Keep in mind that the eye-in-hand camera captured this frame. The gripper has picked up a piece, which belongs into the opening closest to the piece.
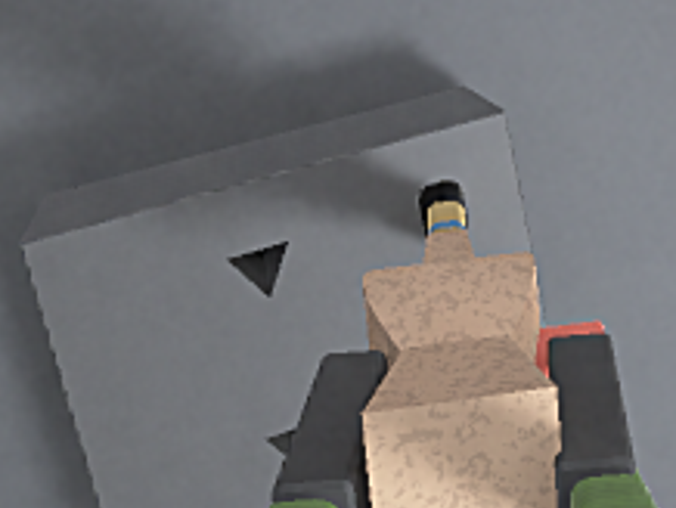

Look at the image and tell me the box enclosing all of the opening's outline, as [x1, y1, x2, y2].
[419, 181, 466, 241]
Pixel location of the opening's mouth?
(442, 211)
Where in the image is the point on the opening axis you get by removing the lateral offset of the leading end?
(444, 213)
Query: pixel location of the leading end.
(446, 222)
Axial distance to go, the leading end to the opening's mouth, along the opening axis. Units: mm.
1.1 mm
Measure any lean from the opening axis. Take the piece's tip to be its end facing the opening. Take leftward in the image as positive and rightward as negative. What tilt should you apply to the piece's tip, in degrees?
13°
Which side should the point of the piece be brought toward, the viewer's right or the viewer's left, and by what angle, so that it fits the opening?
The viewer's left, 13°
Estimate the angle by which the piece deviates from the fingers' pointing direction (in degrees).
7°
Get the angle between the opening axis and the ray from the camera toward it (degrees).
22°
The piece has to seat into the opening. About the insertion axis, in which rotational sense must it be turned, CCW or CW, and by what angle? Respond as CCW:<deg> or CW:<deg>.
CCW:7
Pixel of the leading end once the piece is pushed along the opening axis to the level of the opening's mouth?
(444, 220)
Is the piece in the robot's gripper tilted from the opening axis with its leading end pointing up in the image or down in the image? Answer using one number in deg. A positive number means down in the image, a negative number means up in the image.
-1
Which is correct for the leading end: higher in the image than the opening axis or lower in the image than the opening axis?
lower
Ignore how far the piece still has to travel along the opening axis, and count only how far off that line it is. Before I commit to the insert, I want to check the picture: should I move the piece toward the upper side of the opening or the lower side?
Move it toward the upper side in the picture.
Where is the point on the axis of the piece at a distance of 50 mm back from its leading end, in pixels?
(458, 367)
